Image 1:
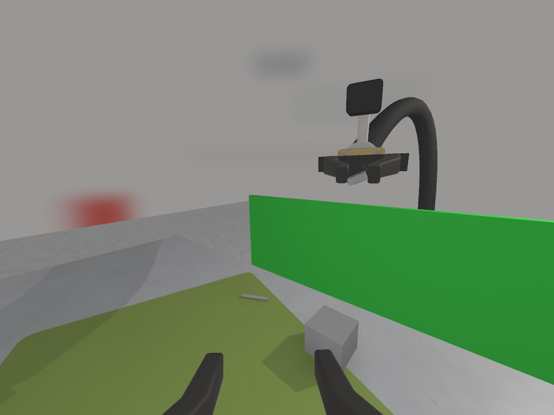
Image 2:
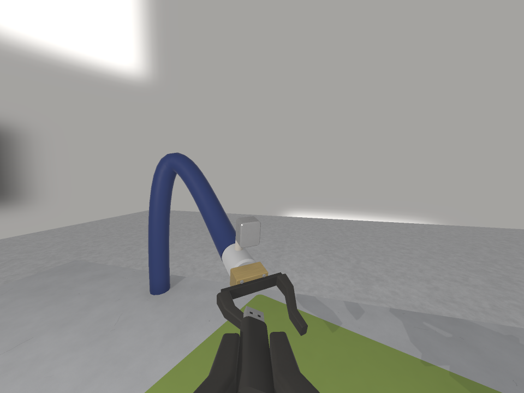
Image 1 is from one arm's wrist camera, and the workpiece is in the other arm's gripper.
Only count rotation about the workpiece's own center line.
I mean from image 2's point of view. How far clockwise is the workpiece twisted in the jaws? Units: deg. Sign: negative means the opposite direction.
24

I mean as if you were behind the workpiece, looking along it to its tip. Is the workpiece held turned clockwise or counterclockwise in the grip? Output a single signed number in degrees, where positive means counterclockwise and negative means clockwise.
-24

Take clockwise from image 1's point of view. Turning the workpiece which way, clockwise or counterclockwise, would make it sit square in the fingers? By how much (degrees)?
Clockwise, 24 degrees
